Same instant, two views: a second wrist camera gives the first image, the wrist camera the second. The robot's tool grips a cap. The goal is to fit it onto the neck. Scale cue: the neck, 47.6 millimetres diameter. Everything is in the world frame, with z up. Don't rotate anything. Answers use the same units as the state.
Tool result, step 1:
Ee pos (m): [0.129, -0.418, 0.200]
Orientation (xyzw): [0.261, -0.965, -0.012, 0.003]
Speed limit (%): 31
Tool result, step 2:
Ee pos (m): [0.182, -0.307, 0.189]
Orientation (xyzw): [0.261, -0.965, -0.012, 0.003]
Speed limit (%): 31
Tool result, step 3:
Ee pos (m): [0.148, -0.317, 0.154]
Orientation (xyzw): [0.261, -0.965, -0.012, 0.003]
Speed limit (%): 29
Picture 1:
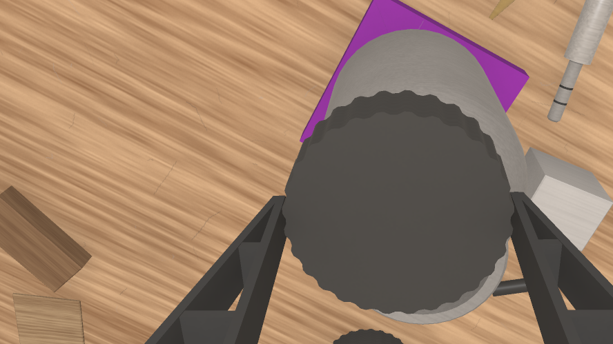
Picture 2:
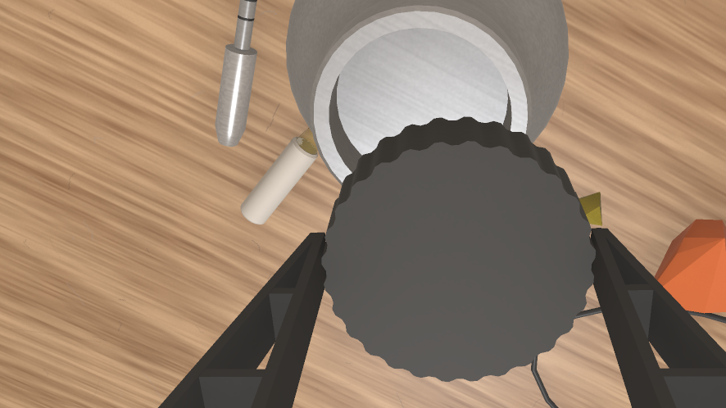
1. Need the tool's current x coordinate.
0.148
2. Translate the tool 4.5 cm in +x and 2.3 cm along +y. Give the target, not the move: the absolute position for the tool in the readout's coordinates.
[0.193, -0.294, 0.154]
